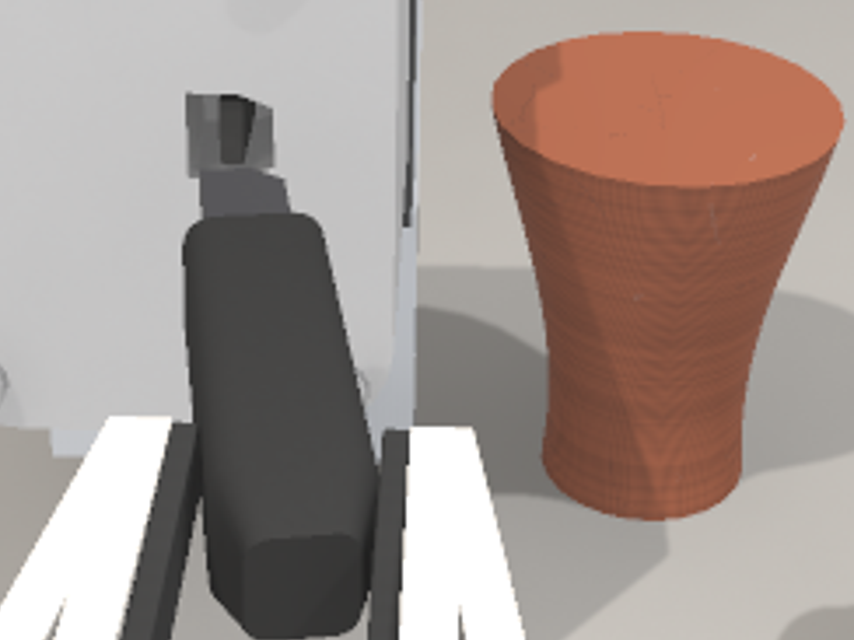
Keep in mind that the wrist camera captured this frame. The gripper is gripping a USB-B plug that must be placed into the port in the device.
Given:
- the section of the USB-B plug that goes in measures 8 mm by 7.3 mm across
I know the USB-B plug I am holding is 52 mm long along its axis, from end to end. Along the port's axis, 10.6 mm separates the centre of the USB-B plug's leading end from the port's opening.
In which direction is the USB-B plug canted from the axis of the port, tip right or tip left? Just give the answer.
left
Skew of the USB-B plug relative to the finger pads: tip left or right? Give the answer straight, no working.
left
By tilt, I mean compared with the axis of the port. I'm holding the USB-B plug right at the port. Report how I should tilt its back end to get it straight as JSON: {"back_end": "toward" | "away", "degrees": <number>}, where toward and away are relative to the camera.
{"back_end": "away", "degrees": 2.9}
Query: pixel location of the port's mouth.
[230, 137]
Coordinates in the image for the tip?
[242, 207]
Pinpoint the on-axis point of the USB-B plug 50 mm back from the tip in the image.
[300, 572]
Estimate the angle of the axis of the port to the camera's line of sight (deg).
27.8 deg
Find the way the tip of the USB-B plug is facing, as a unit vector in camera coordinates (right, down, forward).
[-0.19, -0.39, 0.90]
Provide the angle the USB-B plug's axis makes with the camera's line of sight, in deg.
28.7 deg
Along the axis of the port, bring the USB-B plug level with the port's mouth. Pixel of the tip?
[254, 152]
